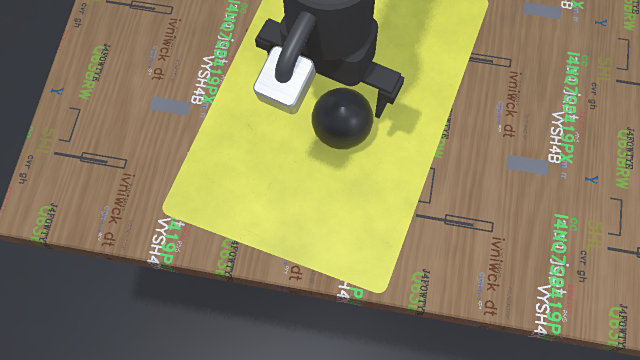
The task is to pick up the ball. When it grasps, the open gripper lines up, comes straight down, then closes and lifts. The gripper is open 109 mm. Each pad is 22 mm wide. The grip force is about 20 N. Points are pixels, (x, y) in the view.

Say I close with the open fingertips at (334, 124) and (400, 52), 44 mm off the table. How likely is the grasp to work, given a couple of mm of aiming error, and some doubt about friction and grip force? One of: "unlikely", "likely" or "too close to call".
unlikely
